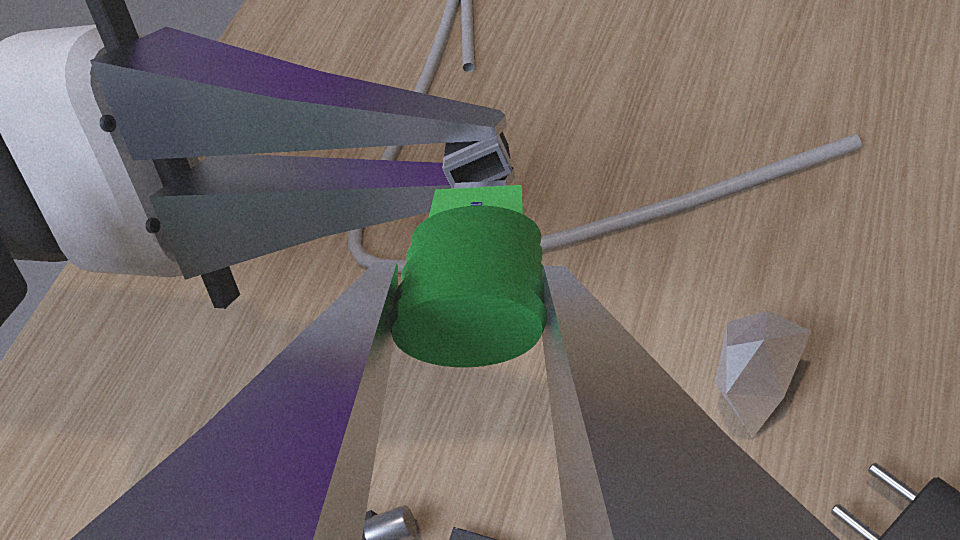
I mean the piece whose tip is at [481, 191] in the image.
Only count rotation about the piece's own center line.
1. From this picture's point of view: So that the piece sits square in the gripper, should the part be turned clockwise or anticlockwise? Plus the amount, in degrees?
clockwise, 5.5°
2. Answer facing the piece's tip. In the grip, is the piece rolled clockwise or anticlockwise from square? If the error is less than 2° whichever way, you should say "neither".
clockwise
